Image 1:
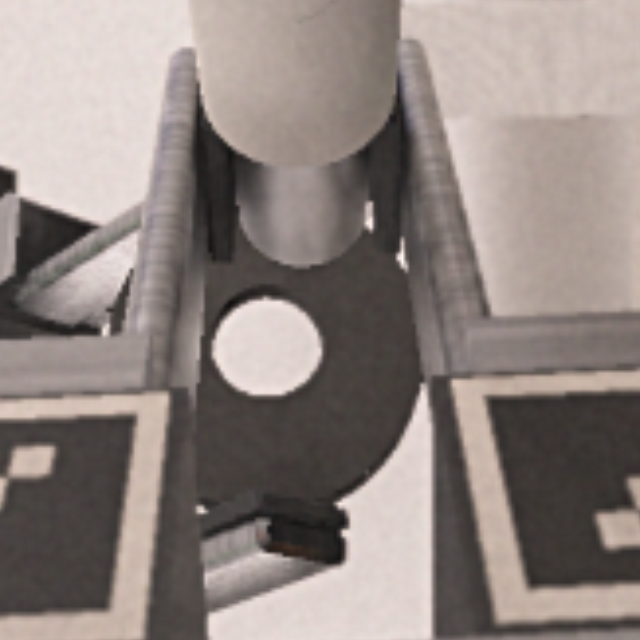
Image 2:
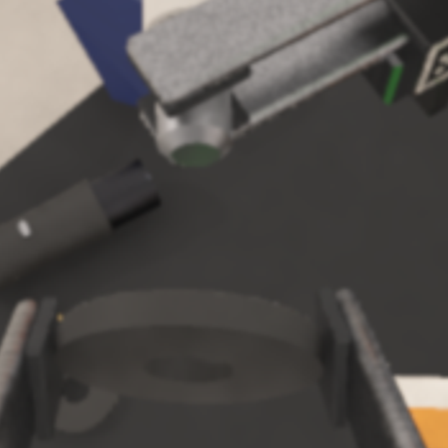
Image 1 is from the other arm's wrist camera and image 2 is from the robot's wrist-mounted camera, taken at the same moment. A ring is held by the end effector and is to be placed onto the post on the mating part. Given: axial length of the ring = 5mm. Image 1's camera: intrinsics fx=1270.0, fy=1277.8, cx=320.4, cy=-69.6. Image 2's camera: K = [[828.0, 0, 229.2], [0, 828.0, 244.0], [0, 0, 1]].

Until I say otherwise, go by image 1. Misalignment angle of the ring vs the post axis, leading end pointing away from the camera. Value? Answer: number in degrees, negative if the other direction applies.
-5
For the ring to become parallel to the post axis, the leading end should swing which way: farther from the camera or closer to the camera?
farther
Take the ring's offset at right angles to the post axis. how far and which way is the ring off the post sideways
5 mm left
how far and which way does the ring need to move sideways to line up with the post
5 mm right
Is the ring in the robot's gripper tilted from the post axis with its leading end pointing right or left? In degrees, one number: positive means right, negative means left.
3
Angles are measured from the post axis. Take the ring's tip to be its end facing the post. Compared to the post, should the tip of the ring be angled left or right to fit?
Left.
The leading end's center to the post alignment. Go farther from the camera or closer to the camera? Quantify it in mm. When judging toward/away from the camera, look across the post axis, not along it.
closer, 2 mm
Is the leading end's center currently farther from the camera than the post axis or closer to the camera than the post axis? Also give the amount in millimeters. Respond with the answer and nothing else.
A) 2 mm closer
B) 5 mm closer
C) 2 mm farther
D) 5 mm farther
C
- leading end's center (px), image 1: (267, 338)
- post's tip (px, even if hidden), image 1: (303, 216)
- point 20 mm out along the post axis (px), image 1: (307, 306)
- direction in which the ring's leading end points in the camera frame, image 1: [0.04, -0.59, -0.80]
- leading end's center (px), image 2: (191, 337)
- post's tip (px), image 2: (195, 155)
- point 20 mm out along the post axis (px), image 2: (200, 272)
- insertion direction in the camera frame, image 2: [-0.05, -0.92, 0.38]
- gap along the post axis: 31 mm
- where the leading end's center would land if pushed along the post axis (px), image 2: (184, 140)
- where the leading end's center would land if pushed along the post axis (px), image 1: (254, 204)
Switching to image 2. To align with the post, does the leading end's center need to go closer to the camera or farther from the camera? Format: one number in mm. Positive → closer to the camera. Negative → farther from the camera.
-5
